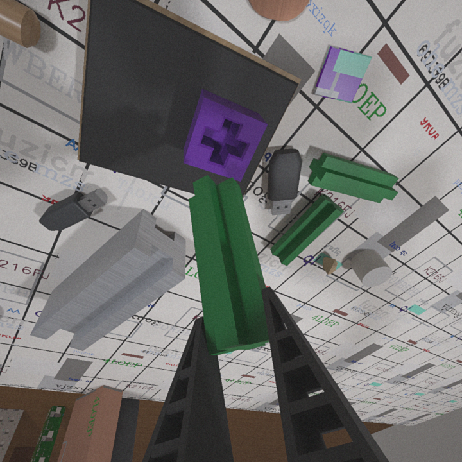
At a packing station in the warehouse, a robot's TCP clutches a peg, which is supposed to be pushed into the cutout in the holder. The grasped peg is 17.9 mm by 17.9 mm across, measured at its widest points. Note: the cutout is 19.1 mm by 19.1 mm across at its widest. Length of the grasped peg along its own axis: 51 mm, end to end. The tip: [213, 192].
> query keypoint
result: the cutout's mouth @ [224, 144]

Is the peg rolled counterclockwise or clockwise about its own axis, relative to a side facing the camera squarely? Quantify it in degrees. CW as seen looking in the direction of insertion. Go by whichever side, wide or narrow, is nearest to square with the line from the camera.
23.4° counterclockwise

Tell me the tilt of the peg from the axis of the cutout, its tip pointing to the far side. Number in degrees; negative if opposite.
-20.8

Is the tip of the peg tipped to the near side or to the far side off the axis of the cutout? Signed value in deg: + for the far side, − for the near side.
-20.8

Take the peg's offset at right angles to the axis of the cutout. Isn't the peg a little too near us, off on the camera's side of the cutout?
No

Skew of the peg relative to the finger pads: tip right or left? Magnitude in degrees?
6.0° right

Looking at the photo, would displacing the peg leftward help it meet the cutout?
No
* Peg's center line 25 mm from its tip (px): [226, 255]
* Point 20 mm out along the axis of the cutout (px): [230, 163]
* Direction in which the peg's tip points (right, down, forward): [-0.18, -0.85, 0.49]
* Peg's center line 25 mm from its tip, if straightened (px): [220, 237]
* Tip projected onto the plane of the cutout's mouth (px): [208, 159]
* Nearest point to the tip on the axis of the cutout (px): [233, 174]
